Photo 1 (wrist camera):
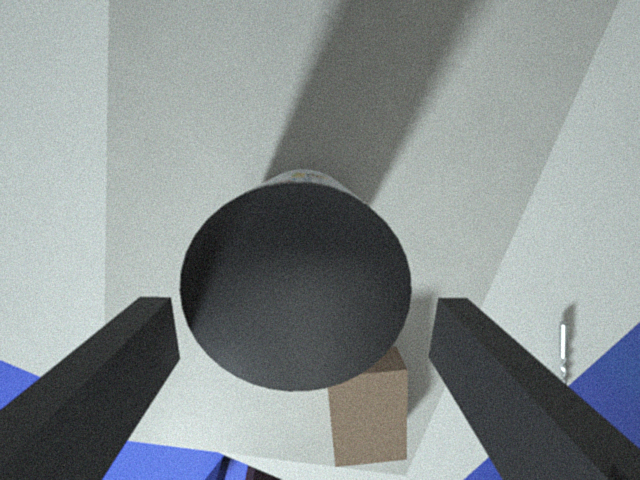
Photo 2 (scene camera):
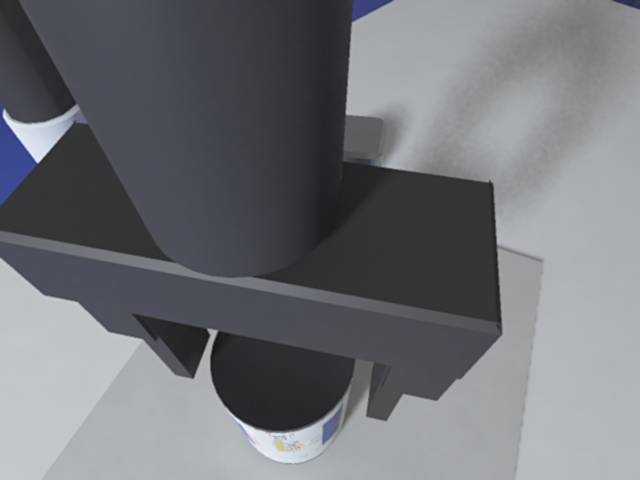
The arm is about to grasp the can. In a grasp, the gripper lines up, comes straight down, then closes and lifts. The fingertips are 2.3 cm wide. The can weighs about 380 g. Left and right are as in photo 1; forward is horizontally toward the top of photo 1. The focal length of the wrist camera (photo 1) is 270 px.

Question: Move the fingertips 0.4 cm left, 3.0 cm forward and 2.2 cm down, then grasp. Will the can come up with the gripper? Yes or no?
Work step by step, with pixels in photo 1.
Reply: Open fingertips: (182, 221) and (404, 224)
Their height above the table: 8.6 cm
Way in: clear.
The fingers overlap it by 2.4 cm from their tips.
Width at the pads: 7.1 cm
Once gripped, the pads press on it about 10° from head-on.
Weight: about 380 g
Center of mass: (302, 246), 2.0 cm horizontally from the middle of where it's gripped
The pads can hold that.
Answer: Yes

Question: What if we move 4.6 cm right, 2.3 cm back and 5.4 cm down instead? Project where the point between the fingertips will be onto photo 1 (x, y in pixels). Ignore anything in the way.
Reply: (390, 302)

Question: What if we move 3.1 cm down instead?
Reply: (307, 284)

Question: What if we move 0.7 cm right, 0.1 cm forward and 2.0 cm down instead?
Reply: (324, 293)

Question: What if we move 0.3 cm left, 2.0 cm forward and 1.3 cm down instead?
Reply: (299, 257)

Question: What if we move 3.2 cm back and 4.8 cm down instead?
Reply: (309, 323)

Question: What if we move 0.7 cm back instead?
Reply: (307, 342)

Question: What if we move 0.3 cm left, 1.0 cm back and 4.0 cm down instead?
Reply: (302, 294)

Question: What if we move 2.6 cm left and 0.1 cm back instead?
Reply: (229, 329)
